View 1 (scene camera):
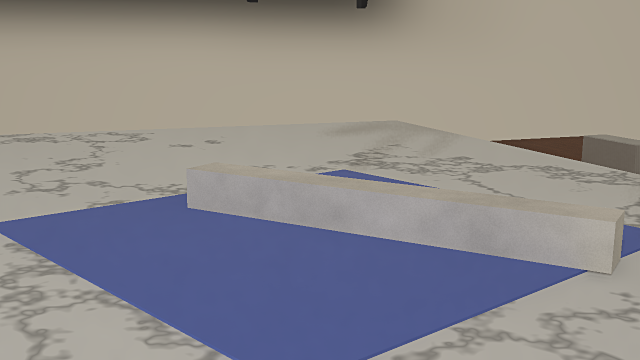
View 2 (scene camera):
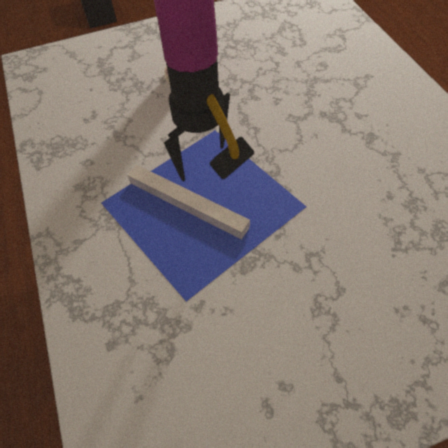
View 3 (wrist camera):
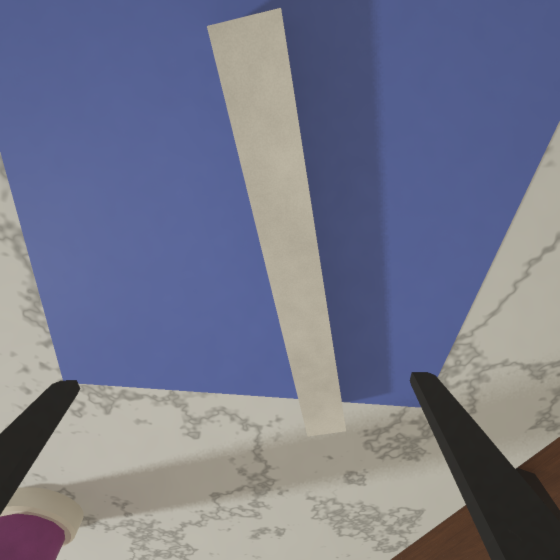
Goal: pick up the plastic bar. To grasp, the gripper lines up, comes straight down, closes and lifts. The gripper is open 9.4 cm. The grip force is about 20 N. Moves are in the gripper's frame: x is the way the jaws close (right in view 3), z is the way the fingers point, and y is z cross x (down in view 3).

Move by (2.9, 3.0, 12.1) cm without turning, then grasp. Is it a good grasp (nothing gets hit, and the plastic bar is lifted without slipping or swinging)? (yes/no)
yes
